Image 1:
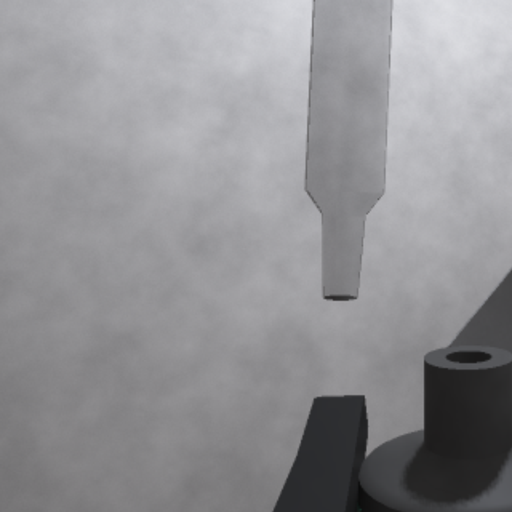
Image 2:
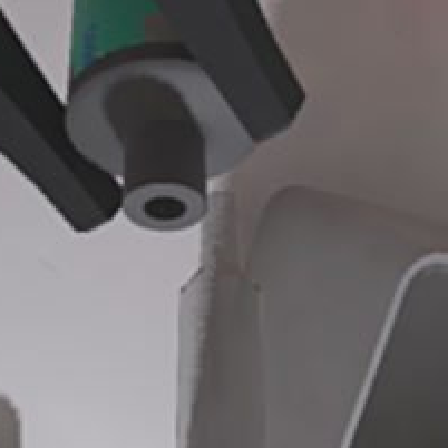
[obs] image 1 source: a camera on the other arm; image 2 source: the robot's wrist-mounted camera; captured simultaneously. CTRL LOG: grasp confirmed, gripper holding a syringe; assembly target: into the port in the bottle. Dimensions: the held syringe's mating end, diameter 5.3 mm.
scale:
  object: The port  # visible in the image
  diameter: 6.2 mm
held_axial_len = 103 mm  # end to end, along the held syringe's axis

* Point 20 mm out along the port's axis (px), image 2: [163, 336]
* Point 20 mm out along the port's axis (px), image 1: [467, 204]
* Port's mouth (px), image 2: [164, 208]
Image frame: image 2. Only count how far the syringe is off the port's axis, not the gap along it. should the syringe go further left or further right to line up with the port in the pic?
further left
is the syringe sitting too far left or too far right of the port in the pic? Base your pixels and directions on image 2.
too far right
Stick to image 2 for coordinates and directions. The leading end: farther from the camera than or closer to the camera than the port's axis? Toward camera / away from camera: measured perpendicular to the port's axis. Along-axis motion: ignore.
Closer
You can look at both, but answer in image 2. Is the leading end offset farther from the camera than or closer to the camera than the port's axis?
Closer
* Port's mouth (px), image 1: [468, 356]
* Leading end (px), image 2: [221, 199]
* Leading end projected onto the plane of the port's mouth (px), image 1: [340, 372]
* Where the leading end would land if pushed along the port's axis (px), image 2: [219, 140]
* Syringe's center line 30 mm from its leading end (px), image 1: [350, 53]
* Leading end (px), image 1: [340, 297]
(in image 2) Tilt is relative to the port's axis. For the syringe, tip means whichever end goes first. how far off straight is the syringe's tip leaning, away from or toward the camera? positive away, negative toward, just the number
-3°
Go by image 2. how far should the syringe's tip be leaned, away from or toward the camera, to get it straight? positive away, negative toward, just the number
+3°
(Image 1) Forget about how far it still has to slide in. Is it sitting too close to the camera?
Yes
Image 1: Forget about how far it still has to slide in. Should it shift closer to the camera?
No
